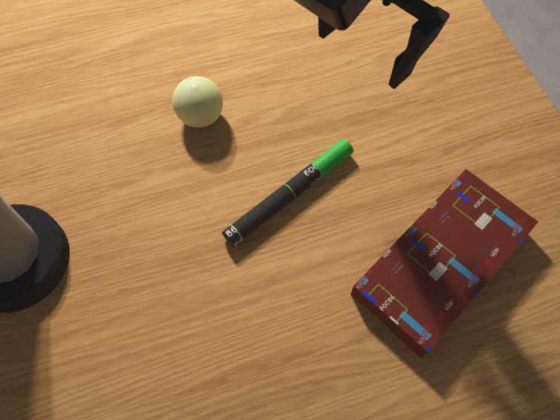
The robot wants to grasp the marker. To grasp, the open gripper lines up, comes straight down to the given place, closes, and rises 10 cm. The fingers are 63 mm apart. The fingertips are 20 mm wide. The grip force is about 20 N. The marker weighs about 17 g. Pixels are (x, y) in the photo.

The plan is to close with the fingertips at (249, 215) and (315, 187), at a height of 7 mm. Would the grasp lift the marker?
No
